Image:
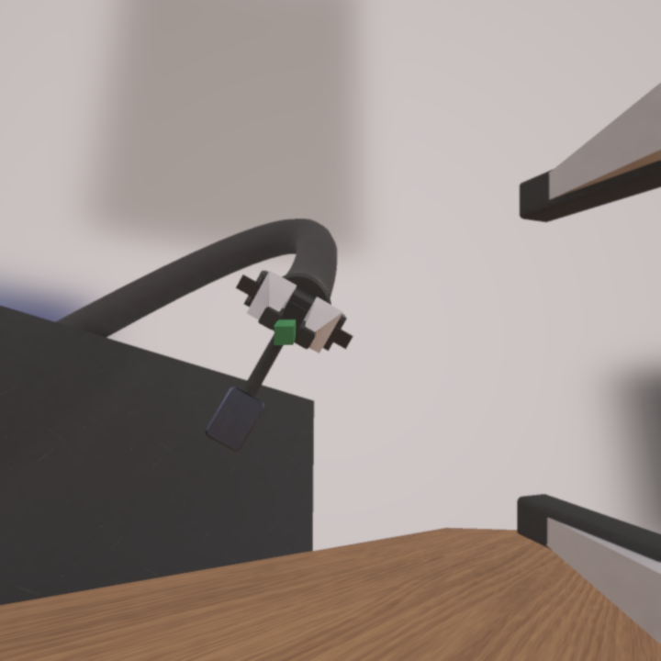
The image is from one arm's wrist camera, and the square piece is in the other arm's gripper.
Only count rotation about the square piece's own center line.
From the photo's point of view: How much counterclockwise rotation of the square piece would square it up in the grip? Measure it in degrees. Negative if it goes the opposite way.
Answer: -29
